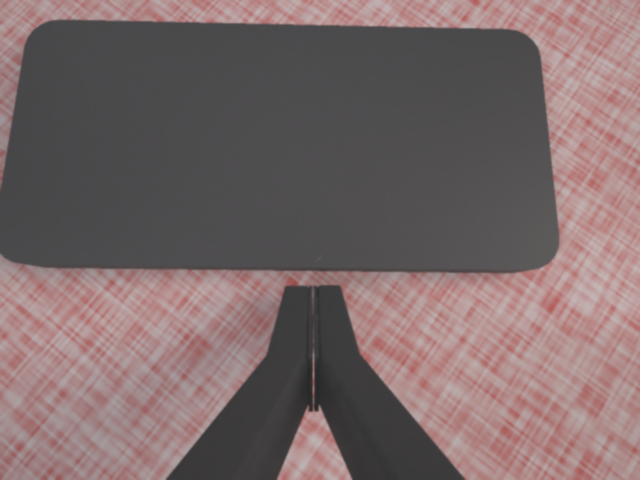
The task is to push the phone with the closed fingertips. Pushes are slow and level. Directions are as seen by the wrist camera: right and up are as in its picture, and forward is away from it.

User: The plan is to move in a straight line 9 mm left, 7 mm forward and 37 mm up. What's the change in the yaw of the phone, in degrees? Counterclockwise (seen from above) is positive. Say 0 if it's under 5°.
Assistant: 0
